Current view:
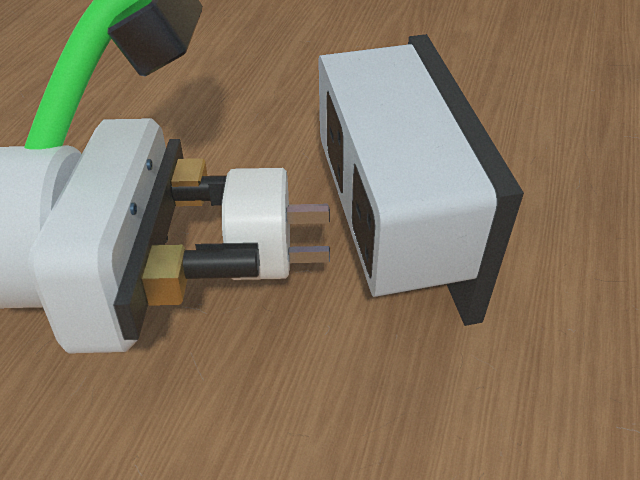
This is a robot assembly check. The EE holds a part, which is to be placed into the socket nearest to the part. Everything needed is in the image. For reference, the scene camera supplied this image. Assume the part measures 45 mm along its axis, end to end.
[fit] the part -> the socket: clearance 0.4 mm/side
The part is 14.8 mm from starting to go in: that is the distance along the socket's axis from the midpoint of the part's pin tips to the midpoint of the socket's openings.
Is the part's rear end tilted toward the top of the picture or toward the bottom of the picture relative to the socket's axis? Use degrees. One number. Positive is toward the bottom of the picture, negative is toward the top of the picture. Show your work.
Leading end at [329, 221]
30 mm back along its center line: [262, 223]
If it were straight, that would be at [263, 232]
The difference has a component of 9.3 px toward the top of the picture
At about 2.24 px/mm, that's 9.3 / 2.24 = 4.2 mm
Its rear end leans asin(4.2 / 30) = 8° that way, so its leading end points toward the bottom of the picture
Answer: -8
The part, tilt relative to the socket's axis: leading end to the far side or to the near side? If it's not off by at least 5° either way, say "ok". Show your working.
If it were straight, the part would be seen about 82° from end-on
It's seen about 89° from end-on
Its rear end leans 89 - 82 = 7° to the far side, so its leading end points to the near side
Answer: Near side
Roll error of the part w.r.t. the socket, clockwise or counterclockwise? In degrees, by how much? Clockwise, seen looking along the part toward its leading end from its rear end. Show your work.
Across its leading end, its midline runs from [329, 195] to [329, 246]
Matched to the socket, that would run from [329, 199] to [329, 242]
So it's rolled about 10° counterclockwise
Answer: Counterclockwise, 10°
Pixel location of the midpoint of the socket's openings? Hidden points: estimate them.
[362, 222]
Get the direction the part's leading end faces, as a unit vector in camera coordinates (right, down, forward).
[1.00, -0.02, 0.02]
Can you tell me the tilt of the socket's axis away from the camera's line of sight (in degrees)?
79°
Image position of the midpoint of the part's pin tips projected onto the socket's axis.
[330, 227]
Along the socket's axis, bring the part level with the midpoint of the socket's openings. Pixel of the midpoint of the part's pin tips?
[360, 216]
